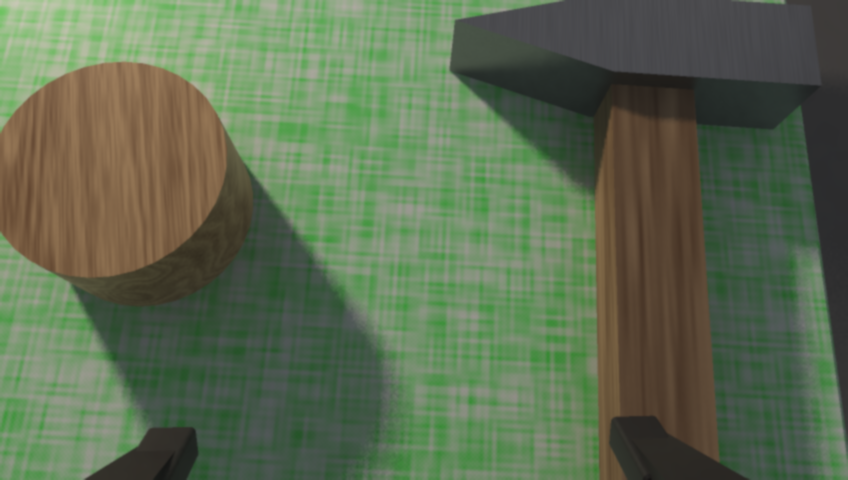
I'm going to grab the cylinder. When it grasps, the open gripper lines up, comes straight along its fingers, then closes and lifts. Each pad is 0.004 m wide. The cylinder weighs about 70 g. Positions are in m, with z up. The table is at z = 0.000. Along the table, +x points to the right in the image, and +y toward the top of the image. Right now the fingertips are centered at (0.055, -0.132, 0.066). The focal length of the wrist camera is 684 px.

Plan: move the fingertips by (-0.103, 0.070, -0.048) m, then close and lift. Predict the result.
A finger hits the cylinder on the way in.
